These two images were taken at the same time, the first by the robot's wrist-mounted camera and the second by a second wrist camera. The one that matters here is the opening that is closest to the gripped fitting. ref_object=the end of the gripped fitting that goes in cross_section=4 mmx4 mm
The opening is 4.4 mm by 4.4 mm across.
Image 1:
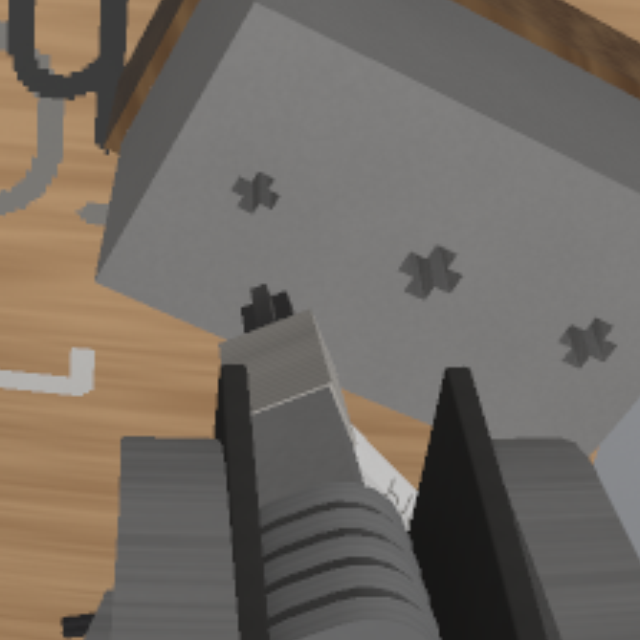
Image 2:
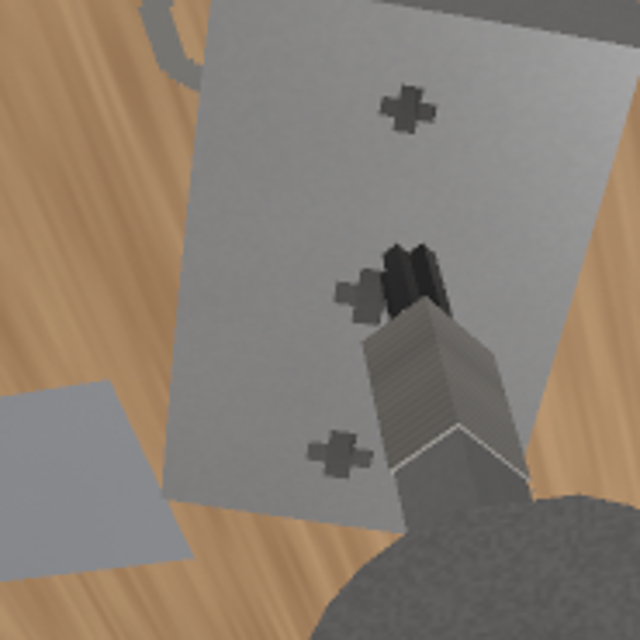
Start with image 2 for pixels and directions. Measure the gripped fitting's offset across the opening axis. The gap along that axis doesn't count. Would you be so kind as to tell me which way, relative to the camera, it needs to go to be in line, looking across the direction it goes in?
Toward the camera

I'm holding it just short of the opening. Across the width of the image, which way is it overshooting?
To the right.

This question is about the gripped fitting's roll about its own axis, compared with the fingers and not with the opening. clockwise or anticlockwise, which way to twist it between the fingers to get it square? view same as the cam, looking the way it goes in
clockwise

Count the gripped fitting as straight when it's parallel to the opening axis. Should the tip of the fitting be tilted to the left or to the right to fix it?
The tip should be tilted to the right.

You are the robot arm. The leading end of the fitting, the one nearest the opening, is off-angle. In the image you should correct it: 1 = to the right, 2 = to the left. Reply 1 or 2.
1
